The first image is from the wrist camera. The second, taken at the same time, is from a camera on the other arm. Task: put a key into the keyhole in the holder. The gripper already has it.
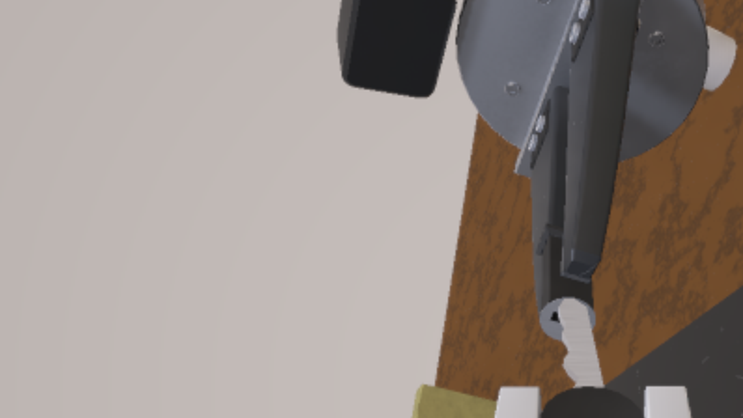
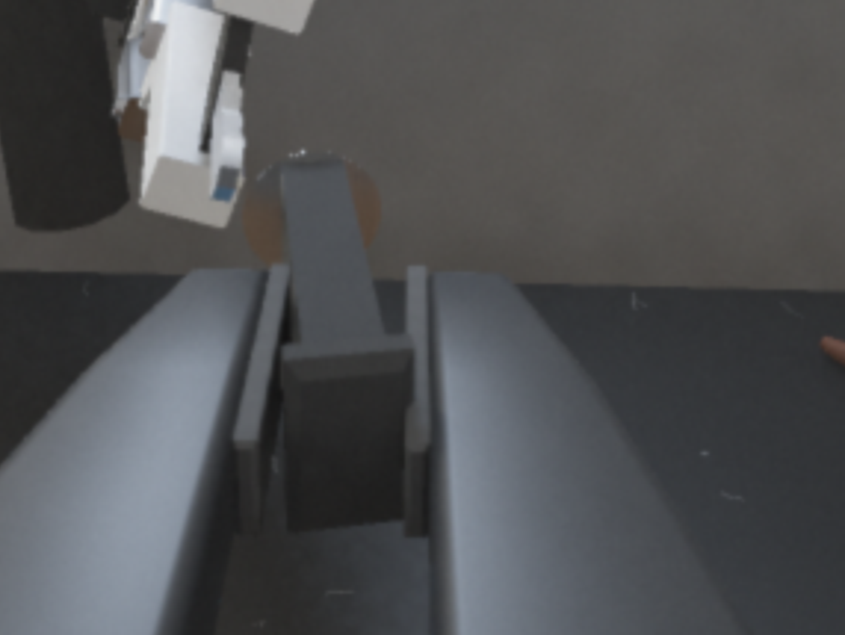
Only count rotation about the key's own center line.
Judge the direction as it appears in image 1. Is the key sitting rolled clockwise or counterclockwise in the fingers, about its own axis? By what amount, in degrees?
7° clockwise
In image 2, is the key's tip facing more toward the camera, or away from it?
Toward
